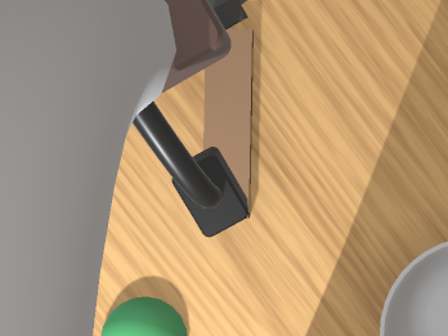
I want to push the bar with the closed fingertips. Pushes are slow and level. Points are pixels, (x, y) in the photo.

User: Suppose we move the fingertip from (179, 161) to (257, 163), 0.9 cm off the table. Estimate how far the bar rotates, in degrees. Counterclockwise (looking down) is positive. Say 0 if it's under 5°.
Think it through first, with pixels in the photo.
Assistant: In the photo, it goes mostly right.
The center of mass is at (228, 123).
The push's line passes below the center of mass.
Pushing right, below the center of mass, turns it counterclockwise.
Answer: 33
